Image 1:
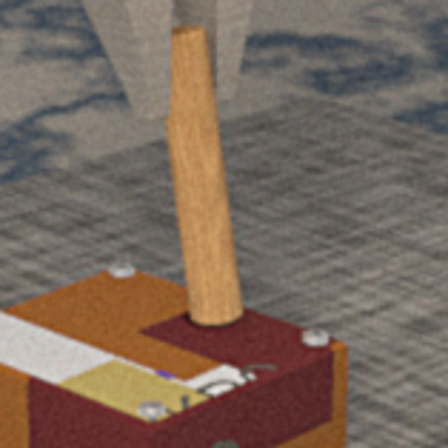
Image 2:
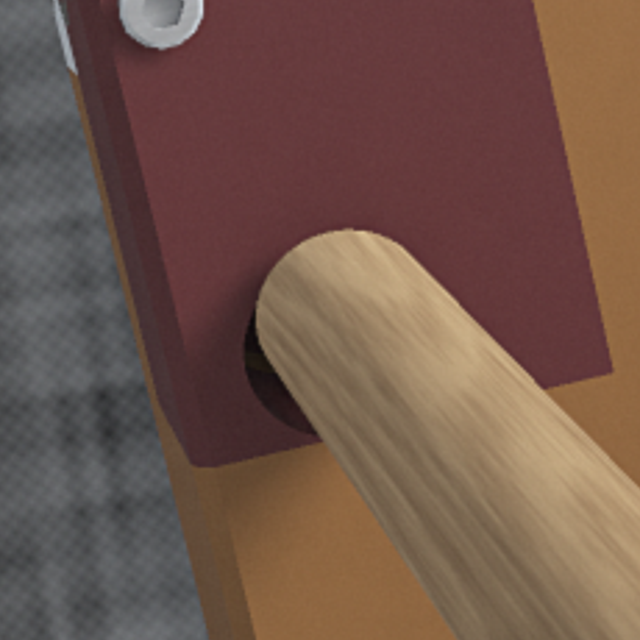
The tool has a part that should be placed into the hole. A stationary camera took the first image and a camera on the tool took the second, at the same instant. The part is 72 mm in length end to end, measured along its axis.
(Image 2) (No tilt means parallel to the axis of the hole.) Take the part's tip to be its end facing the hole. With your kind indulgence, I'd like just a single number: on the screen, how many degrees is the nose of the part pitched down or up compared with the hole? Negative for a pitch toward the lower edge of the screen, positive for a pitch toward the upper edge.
+8°
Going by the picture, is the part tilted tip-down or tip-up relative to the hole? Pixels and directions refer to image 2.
tip-up
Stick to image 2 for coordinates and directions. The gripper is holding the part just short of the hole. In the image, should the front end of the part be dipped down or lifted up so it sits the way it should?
down
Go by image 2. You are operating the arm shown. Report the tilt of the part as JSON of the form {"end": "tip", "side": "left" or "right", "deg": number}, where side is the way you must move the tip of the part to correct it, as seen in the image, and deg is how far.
{"end": "tip", "side": "right", "deg": 4}
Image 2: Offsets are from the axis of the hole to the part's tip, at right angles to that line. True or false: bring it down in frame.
True
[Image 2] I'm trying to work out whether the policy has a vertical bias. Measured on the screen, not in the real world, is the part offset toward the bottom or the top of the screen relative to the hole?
Top
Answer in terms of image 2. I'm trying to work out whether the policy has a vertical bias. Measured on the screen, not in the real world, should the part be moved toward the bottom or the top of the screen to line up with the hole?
Bottom
